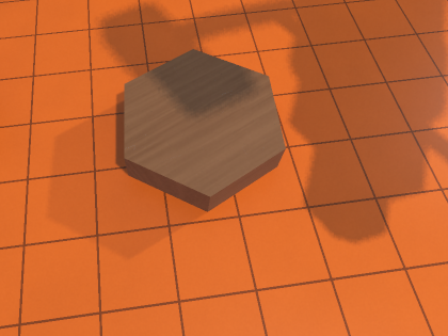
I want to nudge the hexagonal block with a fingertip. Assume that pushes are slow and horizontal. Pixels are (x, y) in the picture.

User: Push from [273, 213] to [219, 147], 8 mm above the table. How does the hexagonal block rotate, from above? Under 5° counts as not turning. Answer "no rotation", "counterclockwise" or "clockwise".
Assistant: no rotation

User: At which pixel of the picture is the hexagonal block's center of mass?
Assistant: [199, 124]

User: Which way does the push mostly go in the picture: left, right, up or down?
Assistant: up
